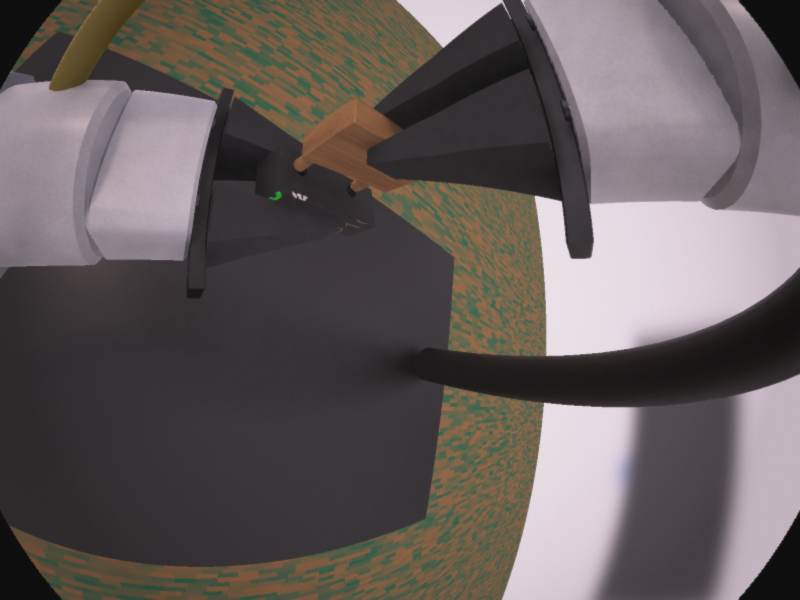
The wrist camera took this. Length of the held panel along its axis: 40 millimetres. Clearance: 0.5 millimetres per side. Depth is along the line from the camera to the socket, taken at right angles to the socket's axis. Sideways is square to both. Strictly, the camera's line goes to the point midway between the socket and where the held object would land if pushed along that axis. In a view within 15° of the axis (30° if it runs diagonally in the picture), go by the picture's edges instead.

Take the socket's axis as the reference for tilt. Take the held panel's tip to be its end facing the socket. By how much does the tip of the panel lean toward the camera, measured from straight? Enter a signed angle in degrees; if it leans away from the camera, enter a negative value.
-8°
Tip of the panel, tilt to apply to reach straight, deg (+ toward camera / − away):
8°
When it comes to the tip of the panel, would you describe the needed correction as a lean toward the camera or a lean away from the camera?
Toward
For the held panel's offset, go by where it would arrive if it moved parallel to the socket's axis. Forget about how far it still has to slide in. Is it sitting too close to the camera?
Yes
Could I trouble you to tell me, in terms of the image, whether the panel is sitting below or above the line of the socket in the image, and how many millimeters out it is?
Above, 2 mm
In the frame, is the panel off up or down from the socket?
up
